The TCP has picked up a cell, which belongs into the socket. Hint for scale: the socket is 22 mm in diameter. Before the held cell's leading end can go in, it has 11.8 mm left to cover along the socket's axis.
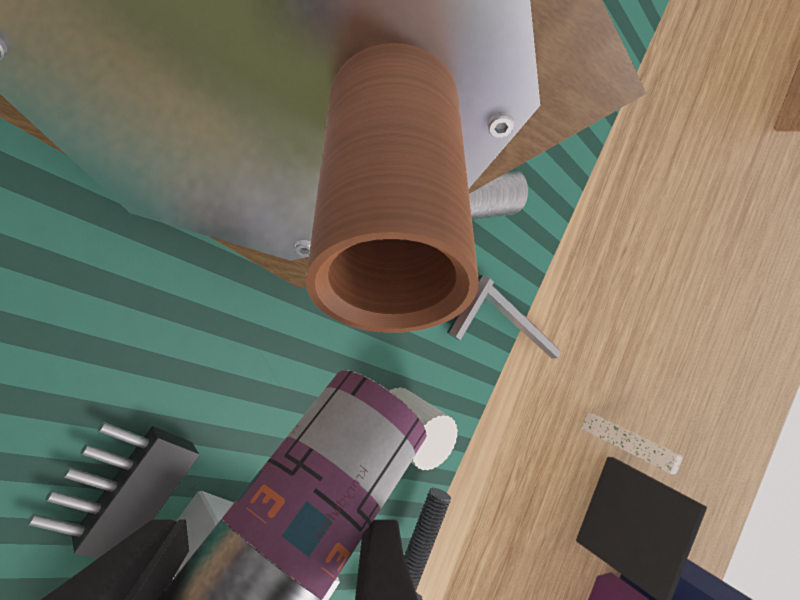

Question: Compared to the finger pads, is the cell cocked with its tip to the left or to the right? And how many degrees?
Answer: 33 degrees right
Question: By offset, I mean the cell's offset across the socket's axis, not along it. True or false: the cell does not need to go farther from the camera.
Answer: True
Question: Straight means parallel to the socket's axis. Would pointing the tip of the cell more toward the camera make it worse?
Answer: Yes
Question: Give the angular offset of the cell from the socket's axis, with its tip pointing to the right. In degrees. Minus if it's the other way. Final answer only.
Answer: 33
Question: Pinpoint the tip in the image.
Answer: (381, 404)
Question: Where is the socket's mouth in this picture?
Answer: (392, 289)
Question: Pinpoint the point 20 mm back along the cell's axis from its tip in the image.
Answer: (316, 495)
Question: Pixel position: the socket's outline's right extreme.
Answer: (456, 290)
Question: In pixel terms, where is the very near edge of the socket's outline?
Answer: (393, 247)
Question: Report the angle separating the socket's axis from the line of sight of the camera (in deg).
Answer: 55
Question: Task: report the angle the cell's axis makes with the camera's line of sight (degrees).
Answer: 73
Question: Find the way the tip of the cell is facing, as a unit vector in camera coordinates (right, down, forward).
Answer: [0.55, -0.70, 0.46]
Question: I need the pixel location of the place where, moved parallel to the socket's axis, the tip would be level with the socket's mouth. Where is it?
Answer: (382, 350)
